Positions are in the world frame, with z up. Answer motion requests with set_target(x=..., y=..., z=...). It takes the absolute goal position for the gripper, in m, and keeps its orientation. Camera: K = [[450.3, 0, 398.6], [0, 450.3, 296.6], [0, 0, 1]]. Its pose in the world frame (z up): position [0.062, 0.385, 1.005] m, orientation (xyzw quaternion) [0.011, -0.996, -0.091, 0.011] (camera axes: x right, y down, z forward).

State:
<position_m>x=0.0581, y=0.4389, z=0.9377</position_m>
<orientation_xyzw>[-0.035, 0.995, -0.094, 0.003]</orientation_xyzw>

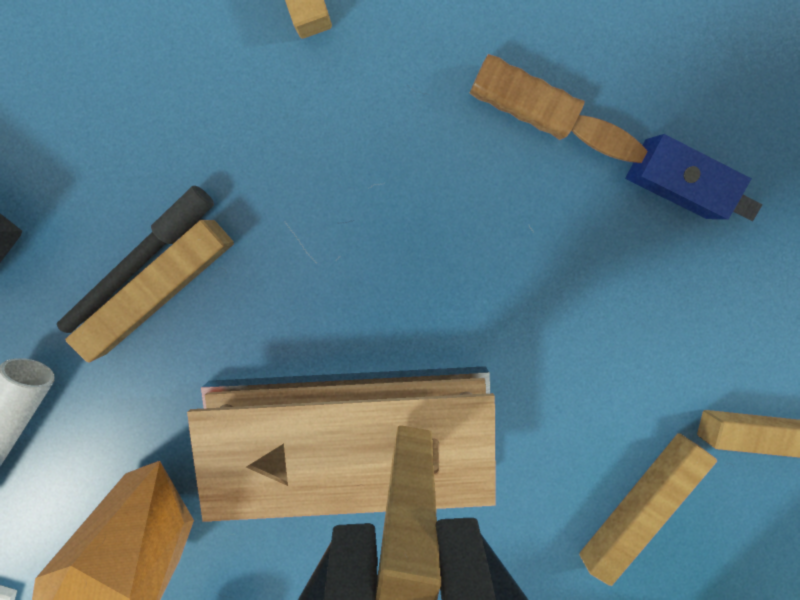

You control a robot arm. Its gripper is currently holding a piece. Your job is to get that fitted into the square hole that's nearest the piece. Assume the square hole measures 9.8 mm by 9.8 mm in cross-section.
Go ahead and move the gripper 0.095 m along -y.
set_target(x=0.0581, y=0.3439, z=0.9377)
